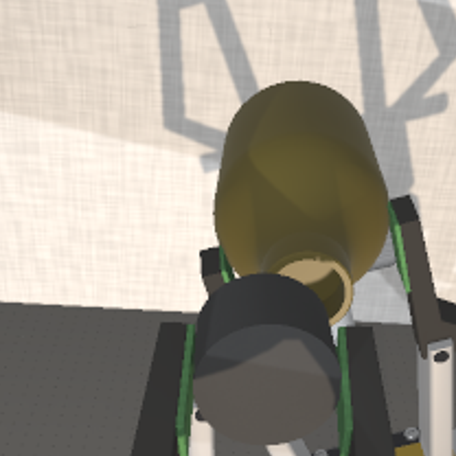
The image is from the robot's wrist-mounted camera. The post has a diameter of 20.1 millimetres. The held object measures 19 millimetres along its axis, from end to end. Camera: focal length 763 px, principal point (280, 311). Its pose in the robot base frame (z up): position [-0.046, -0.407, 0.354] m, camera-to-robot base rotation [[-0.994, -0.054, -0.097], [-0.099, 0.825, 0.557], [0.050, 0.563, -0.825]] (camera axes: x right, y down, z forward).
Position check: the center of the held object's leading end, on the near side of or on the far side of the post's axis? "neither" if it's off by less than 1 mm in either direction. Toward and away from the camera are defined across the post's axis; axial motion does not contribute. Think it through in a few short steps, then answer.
Leading end at (263, 331), post at (307, 294)
Gap along the axis ≈ 16.8 mm
Pushed straight on, it lands at (264, 289)
Its miss has a component of 5.6 px to the near side
Scale that way ≈ 4.06 px/mm
Offset = 5.6 / 4.06 = 1.4 mm
Final answer: Near side

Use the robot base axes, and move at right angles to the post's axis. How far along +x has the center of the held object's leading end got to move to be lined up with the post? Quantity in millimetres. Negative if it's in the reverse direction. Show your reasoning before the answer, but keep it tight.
Move right ≈ 9.2 mm, along [-0.99, -0.12, 0.04]
Move to the far side ≈ 1.4 mm, along [-0.12, 0.99, 0.06]
x: 9.2 × -0.99 + 1.4 × -0.12 = -9.3 mm
Final answer: -9.3

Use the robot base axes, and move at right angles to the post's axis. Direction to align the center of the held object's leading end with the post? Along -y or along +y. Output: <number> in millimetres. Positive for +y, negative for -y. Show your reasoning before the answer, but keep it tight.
Move right ≈ 9.2 mm, along [-0.99, -0.12, 0.04]
Move to the far side ≈ 1.4 mm, along [-0.12, 0.99, 0.06]
y: 9.2 × -0.12 + 1.4 × 0.99 = 0.3 mm
Final answer: 0.3

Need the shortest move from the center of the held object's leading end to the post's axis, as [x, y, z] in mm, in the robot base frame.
[-9.3, 0.2, 0.5]

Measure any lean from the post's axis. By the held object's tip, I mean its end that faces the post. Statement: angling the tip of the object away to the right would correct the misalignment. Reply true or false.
true

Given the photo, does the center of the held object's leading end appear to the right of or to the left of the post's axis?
Left

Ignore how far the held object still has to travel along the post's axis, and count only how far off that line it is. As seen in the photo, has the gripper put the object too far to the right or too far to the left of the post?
It has put it too far to the left.

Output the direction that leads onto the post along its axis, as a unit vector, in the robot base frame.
[-0.05, 0.06, -1.00]

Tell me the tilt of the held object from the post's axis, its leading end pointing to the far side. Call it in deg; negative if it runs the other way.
0

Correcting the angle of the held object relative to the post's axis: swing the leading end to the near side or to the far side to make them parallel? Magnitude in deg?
0 degrees

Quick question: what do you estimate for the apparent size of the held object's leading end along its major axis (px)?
134

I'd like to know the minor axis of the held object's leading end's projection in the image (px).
113

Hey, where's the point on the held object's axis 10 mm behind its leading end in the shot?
(265, 360)

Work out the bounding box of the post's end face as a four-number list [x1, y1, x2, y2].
[262, 254, 352, 331]

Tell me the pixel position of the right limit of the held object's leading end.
(329, 327)

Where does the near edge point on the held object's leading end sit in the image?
(260, 272)

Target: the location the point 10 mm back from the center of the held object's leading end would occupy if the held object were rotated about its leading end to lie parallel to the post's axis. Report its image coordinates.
(262, 360)
